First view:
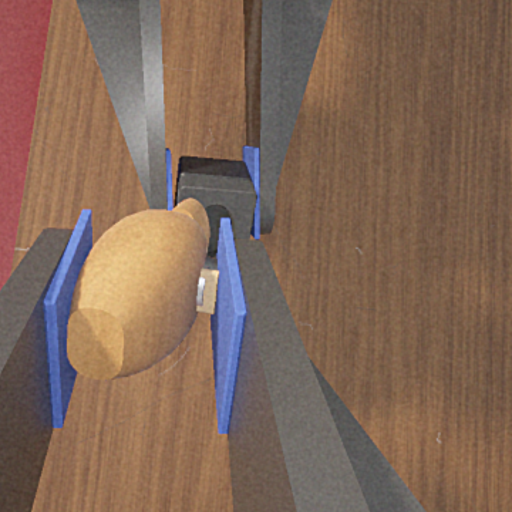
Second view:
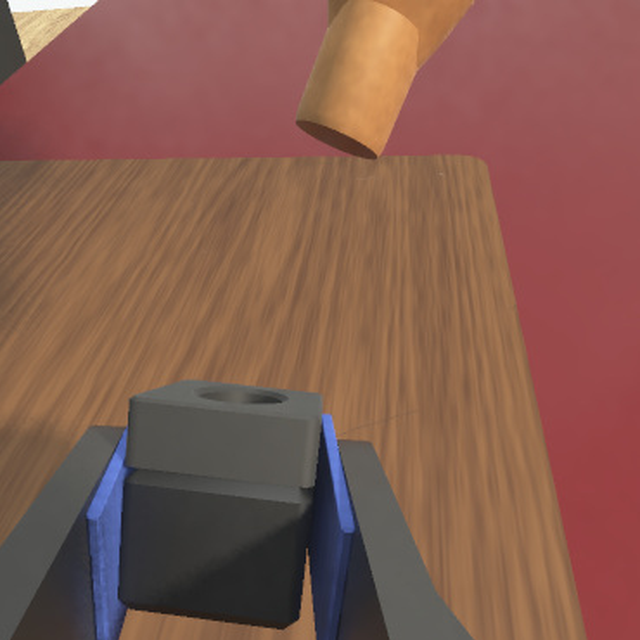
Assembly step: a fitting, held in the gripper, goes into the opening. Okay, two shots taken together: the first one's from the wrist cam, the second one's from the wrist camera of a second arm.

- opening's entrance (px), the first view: x=212, y=236
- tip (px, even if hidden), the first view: x=189, y=234
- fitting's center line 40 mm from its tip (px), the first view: x=116, y=319
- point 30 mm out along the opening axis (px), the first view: x=222, y=304
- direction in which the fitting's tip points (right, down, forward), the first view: [0.23, -0.27, 0.94]
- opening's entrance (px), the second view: x=241, y=394
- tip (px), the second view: x=336, y=140
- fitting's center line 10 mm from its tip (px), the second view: x=381, y=27
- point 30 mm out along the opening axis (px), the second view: x=264, y=143
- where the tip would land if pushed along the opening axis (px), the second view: x=306, y=417
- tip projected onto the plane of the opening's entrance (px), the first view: x=186, y=183

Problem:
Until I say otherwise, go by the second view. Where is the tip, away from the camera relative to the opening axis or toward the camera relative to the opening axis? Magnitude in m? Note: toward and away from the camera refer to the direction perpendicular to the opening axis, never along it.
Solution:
toward, 0.0152 m

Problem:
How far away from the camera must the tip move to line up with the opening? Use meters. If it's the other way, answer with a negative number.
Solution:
0.0152

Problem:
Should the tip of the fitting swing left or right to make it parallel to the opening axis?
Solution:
right

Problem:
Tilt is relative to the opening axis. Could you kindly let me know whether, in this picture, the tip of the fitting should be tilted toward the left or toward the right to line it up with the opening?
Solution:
The tip should be tilted toward the right.

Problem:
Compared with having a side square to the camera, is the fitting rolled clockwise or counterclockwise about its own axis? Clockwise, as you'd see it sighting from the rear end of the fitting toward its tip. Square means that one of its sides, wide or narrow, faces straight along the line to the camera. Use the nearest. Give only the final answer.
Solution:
clockwise

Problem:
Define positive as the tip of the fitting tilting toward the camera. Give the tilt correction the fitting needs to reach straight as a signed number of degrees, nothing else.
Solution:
12.2

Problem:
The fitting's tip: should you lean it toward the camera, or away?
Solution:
toward

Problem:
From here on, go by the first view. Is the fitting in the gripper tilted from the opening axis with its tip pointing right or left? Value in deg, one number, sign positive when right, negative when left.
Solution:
14.4

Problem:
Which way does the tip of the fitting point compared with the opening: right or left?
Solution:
Right
